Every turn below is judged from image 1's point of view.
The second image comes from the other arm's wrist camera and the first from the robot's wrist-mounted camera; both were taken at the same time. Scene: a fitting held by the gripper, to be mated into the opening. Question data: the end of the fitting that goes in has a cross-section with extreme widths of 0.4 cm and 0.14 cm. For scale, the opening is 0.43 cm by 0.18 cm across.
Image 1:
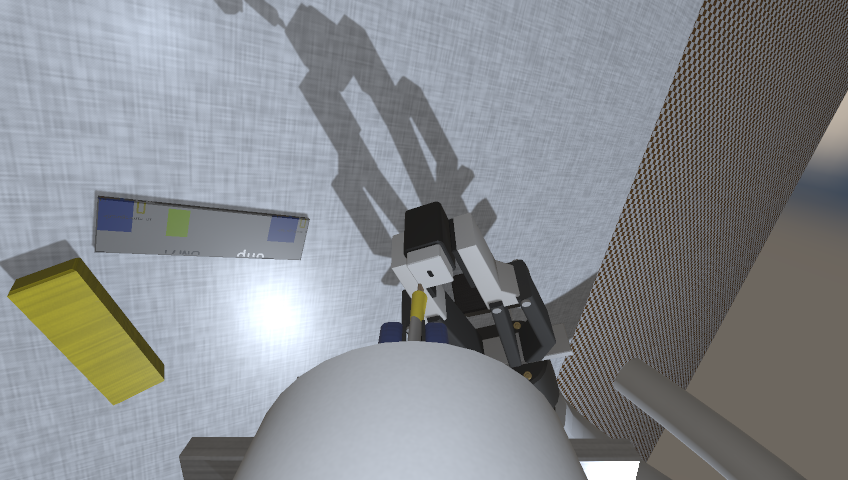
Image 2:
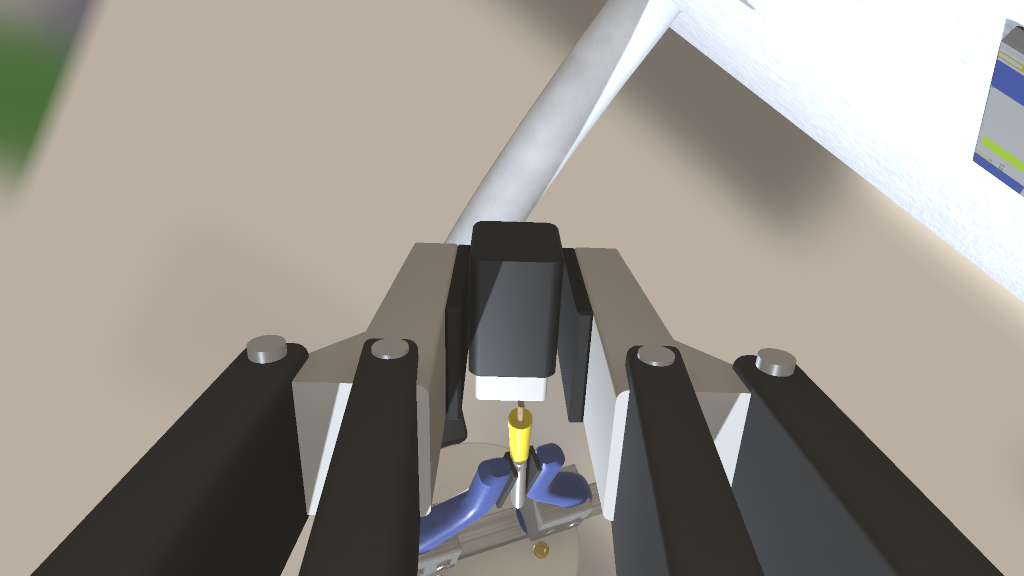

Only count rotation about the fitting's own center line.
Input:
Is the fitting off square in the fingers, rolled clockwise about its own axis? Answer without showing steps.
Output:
No
